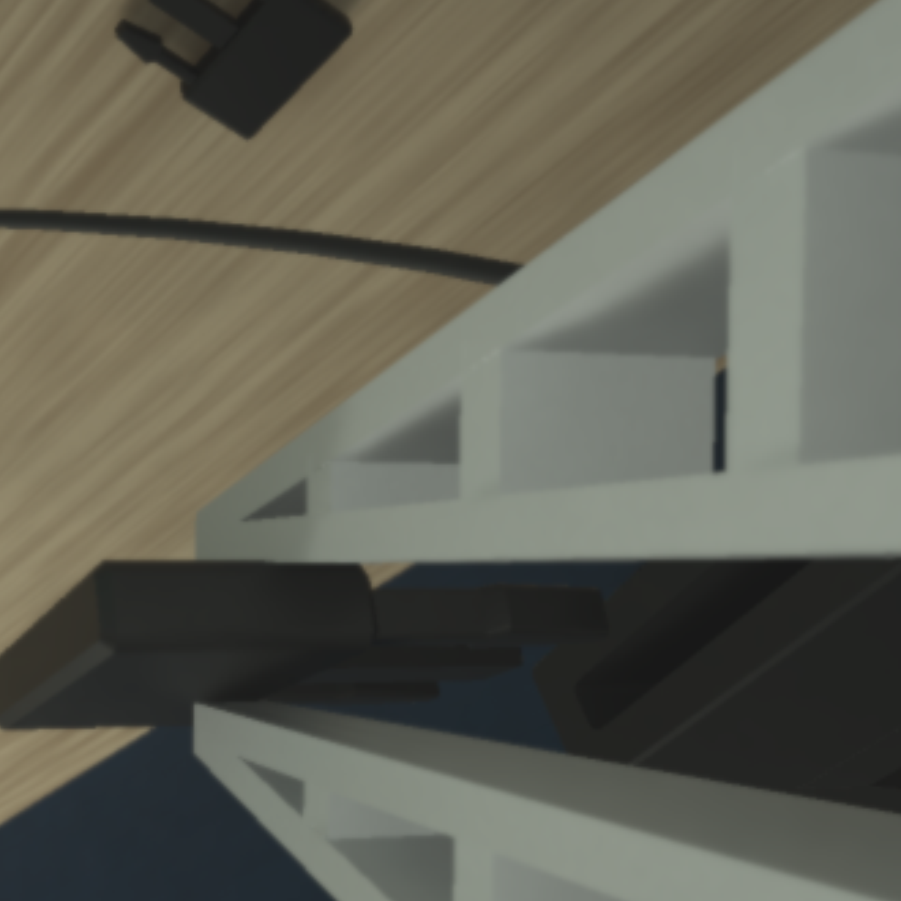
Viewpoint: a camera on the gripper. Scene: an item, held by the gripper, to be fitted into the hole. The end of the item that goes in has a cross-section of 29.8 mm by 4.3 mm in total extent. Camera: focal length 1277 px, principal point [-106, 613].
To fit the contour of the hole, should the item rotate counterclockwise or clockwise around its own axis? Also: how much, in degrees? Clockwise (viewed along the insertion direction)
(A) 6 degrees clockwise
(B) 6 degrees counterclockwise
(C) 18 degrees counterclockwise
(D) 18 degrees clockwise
C

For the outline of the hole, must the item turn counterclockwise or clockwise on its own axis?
Counterclockwise

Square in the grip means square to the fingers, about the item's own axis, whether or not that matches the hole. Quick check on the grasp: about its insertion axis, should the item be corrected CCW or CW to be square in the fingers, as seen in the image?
CW

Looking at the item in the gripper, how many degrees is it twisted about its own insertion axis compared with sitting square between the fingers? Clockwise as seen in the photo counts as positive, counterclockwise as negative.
-18°
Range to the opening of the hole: 13.0 cm
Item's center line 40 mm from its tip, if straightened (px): [90, 655]

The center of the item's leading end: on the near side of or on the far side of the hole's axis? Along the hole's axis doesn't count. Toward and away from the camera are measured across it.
Far side

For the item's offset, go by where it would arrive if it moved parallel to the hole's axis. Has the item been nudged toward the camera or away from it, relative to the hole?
Away from it
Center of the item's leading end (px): [502, 650]

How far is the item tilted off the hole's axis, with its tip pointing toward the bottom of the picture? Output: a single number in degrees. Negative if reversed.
0

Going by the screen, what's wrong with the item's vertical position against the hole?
It's low
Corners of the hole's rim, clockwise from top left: [571, 686], [805, 483], [840, 538], [594, 734]
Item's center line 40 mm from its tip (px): [90, 655]
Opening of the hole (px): [689, 621]
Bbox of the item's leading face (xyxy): [416, 585, 610, 702]
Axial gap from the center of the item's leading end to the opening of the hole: 10.5 mm
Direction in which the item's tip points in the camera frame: [0.98, -0.01, 0.19]
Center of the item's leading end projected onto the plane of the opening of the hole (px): [601, 649]
